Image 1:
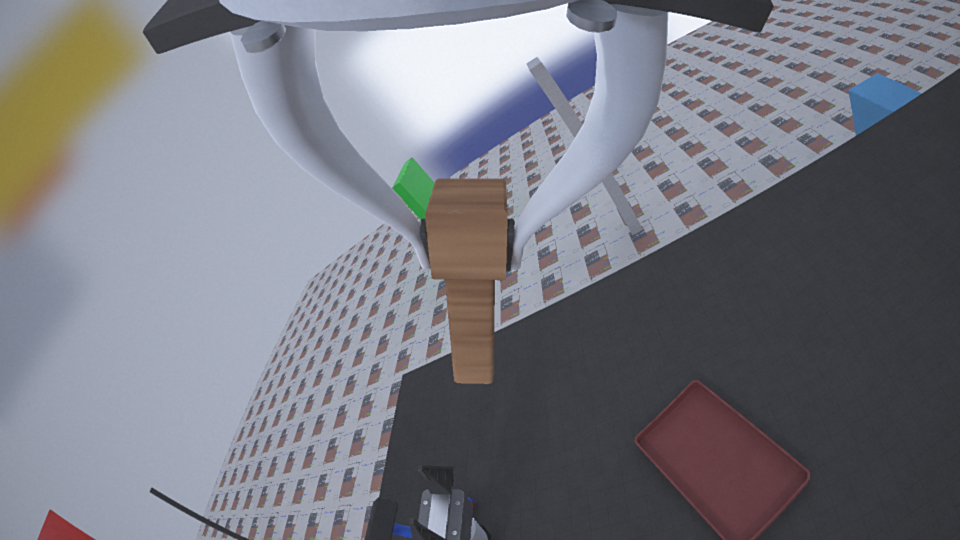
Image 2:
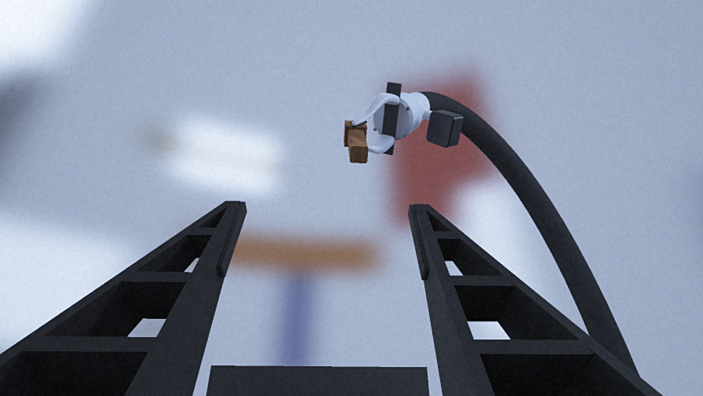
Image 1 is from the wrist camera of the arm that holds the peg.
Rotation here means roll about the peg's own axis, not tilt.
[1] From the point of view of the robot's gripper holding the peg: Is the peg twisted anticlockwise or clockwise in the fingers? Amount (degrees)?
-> Clockwise, 0.4°
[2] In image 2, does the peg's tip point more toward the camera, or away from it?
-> Toward
